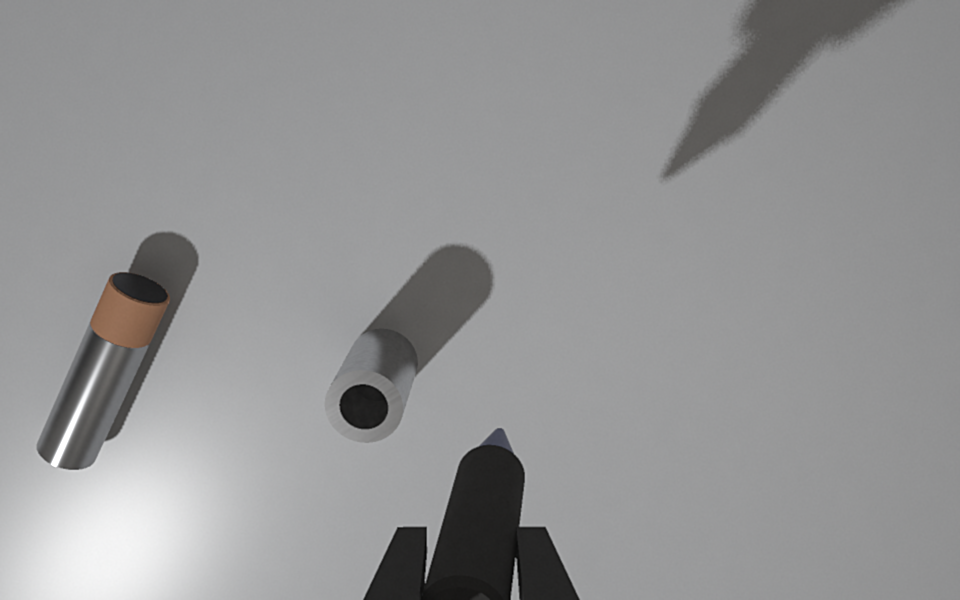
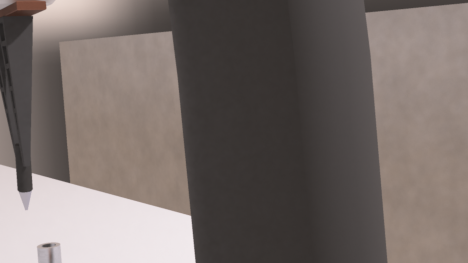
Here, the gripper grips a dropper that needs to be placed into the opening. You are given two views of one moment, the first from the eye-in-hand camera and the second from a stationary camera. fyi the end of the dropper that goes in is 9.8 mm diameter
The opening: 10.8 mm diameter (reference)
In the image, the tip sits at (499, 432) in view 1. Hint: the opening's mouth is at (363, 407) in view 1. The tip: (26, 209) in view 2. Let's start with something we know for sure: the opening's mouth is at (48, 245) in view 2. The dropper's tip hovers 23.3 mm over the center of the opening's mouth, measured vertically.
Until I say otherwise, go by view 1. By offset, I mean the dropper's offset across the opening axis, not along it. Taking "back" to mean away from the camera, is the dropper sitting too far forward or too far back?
too far forward
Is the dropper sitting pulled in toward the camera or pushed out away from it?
Pulled in toward the camera, 12.9 mm.
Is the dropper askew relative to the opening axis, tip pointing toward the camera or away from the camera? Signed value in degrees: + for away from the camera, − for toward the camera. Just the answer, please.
-1
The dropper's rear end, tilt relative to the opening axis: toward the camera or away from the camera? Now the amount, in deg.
Away, 1°
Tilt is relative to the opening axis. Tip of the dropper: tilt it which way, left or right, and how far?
4° to the left
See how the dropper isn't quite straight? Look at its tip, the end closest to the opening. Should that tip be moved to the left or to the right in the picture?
Left
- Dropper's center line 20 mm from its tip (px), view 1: (488, 486)
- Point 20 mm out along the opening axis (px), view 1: (345, 449)
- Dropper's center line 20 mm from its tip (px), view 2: (24, 184)
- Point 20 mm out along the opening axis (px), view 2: (46, 219)
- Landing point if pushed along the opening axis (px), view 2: (29, 239)
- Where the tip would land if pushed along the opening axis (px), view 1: (502, 383)
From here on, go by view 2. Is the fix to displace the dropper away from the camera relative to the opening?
No
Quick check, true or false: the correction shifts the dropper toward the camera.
True
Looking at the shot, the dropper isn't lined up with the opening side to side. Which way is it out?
Left
